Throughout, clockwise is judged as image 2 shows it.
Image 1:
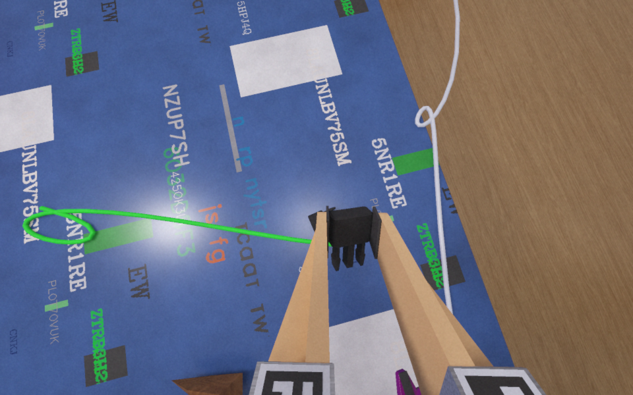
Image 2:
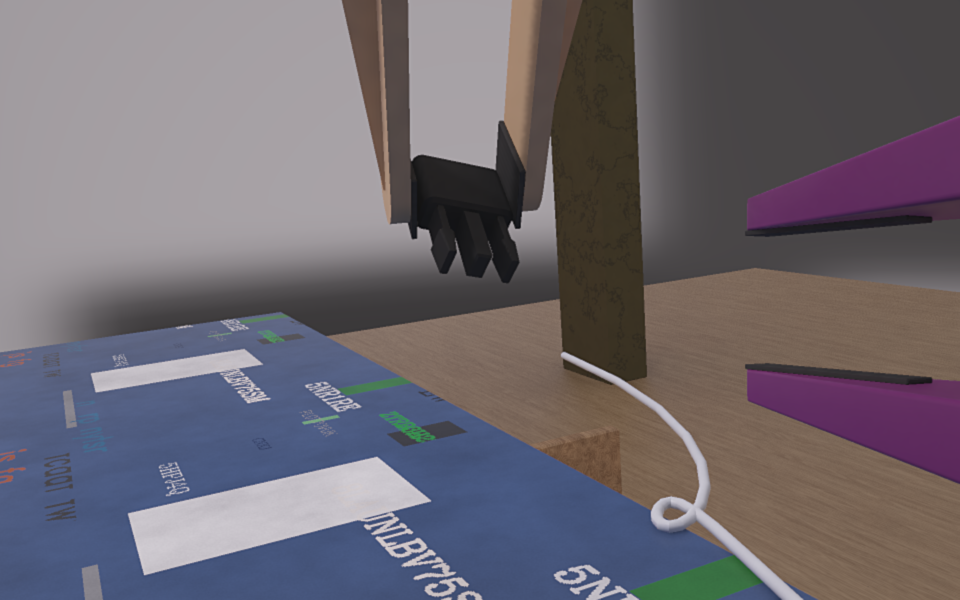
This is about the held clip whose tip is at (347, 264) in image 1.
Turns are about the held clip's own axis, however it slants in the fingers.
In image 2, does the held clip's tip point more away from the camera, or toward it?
Toward
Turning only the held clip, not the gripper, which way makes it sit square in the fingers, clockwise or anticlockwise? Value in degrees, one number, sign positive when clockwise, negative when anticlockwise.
-19
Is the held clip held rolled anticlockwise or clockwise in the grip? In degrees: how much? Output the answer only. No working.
Clockwise, 19 degrees
